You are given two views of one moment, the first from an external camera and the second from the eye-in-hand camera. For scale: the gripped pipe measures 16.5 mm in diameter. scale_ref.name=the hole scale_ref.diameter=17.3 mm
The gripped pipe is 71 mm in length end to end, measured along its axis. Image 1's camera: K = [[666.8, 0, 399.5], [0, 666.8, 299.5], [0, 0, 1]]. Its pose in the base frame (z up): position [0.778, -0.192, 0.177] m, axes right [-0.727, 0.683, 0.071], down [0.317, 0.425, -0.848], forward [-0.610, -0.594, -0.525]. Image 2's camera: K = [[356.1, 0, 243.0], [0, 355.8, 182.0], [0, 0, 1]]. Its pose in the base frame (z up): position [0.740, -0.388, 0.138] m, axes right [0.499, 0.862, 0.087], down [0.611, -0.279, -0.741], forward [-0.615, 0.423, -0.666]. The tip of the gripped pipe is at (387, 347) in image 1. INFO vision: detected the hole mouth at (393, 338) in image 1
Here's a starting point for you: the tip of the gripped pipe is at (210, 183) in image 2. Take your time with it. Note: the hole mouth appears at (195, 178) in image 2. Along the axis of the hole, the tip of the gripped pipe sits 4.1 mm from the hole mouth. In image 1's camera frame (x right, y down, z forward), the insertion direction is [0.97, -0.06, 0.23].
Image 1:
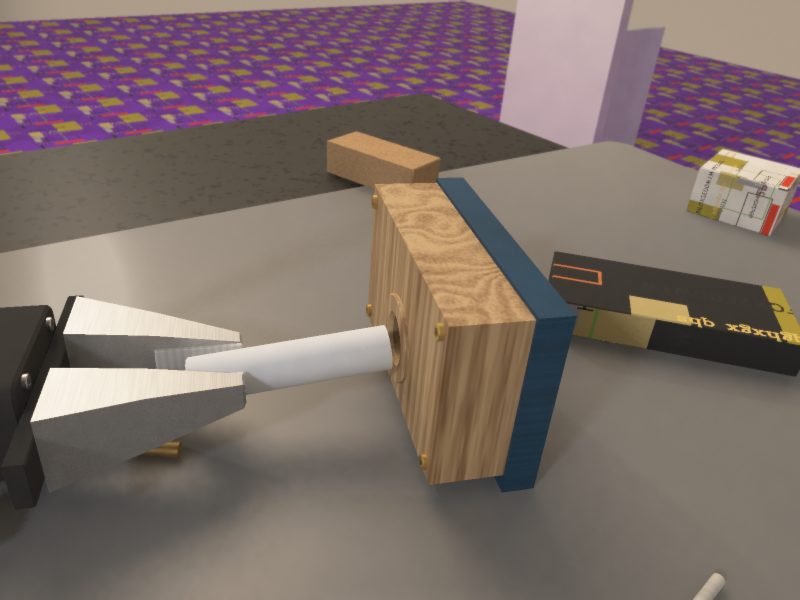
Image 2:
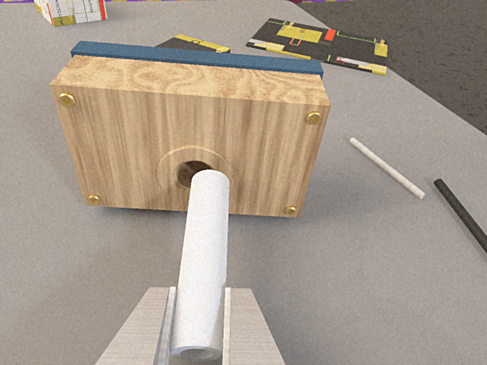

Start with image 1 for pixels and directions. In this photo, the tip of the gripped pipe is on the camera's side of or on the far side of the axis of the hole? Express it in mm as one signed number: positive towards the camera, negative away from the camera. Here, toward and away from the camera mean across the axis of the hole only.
6.6
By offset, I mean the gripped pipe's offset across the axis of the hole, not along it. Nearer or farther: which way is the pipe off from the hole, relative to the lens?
Nearer
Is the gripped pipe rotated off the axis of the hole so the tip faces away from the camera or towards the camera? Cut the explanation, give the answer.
Towards
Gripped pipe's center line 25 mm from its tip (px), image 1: (320, 358)
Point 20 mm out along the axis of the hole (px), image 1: (341, 342)
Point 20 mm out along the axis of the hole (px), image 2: (190, 210)
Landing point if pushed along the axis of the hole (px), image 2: (211, 176)
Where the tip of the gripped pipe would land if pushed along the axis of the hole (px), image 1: (398, 346)
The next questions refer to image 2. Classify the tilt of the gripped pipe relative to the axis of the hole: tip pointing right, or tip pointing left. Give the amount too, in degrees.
1 deg left
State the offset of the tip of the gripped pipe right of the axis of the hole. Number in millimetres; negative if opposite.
7.0
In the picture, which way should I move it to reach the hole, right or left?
left
